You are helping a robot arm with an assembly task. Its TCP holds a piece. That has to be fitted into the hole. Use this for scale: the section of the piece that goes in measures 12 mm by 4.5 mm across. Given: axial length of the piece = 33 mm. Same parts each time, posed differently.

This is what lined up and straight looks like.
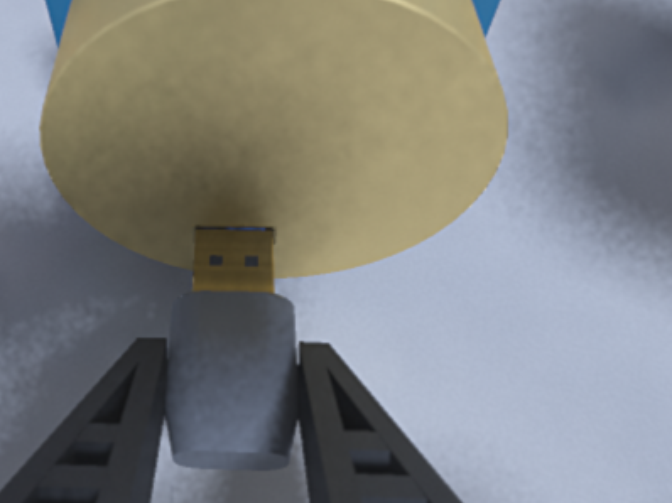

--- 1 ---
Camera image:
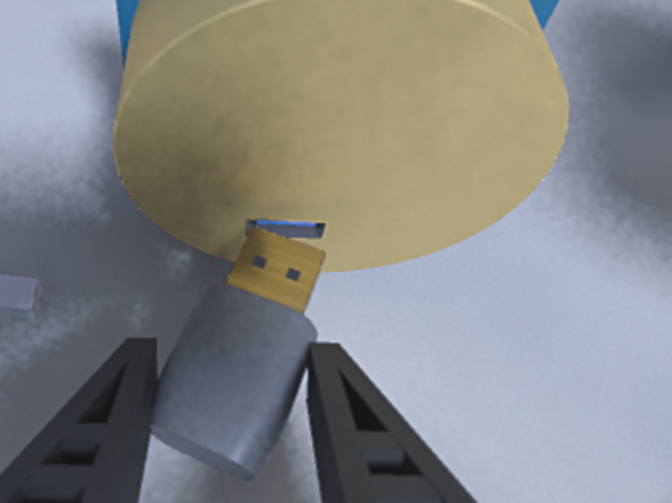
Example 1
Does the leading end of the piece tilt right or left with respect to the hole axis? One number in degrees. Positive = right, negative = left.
22
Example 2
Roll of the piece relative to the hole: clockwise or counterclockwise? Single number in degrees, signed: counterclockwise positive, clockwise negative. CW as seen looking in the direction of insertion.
2
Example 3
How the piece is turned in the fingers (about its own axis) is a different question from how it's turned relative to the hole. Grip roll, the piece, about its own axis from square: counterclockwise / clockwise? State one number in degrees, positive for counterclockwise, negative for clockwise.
0
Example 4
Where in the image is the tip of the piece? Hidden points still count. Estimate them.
(288, 245)
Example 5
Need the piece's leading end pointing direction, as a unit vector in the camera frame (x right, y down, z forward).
[0.40, -0.72, 0.56]

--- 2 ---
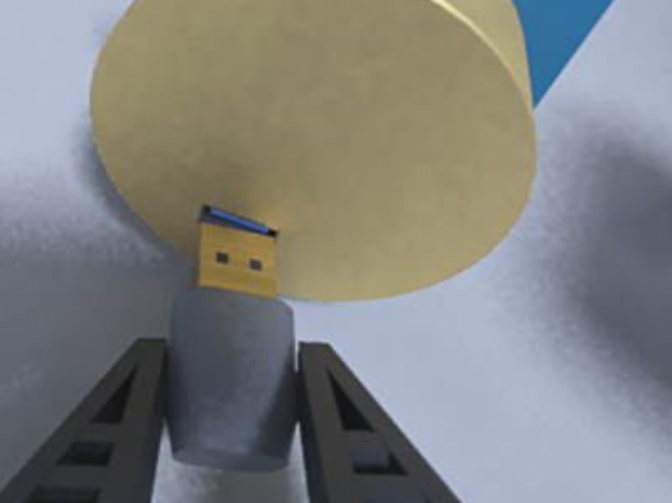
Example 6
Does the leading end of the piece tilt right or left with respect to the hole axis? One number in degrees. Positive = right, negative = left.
-15
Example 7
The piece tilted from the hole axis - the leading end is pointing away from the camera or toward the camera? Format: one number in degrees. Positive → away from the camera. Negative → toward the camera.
-6
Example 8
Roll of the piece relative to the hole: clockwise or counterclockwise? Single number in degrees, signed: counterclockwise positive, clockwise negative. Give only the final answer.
-9
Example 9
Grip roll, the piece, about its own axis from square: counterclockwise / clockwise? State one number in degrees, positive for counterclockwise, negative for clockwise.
-20
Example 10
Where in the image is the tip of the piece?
(234, 236)
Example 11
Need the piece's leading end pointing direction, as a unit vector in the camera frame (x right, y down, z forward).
[0.03, -0.78, 0.63]
